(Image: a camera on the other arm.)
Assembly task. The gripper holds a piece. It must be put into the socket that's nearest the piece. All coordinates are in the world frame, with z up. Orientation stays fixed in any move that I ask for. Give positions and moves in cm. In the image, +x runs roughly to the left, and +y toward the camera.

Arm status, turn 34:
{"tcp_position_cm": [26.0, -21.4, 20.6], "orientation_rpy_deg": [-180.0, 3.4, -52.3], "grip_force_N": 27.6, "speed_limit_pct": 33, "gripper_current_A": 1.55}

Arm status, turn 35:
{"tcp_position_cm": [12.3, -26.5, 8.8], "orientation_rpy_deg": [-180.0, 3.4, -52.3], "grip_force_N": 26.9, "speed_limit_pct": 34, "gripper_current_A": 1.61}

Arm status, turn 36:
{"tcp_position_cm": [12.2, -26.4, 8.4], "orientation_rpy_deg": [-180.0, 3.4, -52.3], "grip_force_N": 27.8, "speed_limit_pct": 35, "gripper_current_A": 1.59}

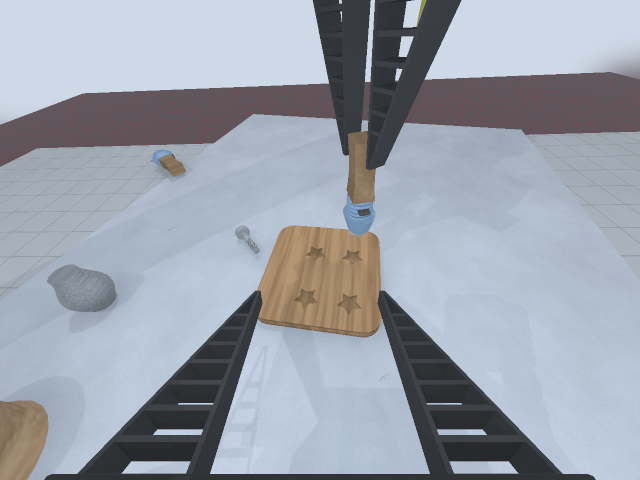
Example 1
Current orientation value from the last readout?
[-180.0, 3.4, -52.3]
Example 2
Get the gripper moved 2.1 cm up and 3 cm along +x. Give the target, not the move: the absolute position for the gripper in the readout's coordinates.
[15.2, -26.4, 10.5]
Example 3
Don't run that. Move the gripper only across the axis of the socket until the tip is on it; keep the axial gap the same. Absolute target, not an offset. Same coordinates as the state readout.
[12.4, -26.3, 8.4]
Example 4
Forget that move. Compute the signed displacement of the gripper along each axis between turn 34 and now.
[-13.8, -5.0, -12.2]
